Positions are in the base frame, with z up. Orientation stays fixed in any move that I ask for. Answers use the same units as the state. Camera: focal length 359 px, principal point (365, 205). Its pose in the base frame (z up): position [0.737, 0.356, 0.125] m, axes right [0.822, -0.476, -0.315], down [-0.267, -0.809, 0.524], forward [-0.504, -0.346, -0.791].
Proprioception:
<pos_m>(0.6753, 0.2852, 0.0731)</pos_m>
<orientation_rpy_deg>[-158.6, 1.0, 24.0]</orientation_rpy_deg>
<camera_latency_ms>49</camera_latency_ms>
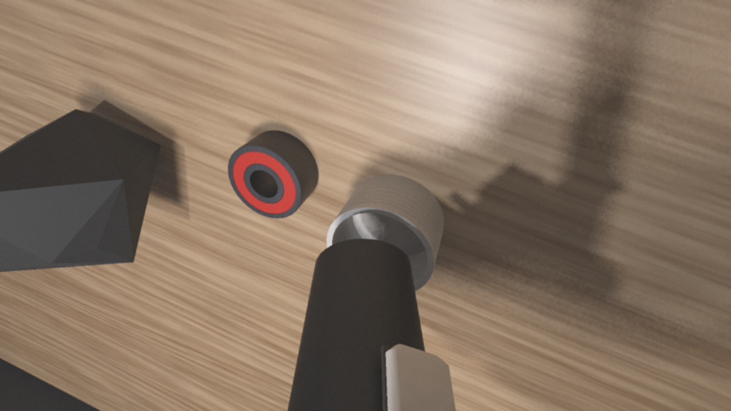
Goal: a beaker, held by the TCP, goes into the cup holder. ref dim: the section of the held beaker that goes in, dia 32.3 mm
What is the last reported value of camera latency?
49 ms
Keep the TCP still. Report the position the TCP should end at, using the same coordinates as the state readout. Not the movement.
(0.6753, 0.2852, 0.0731)
